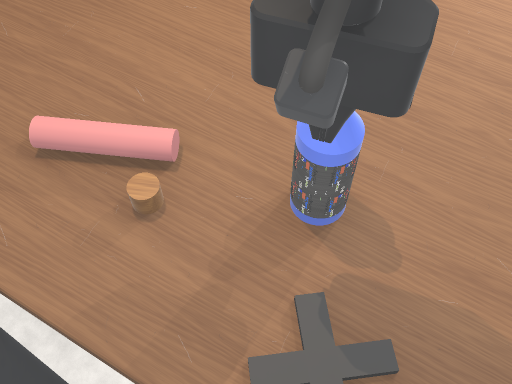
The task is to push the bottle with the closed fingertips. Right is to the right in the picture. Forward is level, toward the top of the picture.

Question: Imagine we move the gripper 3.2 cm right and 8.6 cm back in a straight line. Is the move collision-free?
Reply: Yes
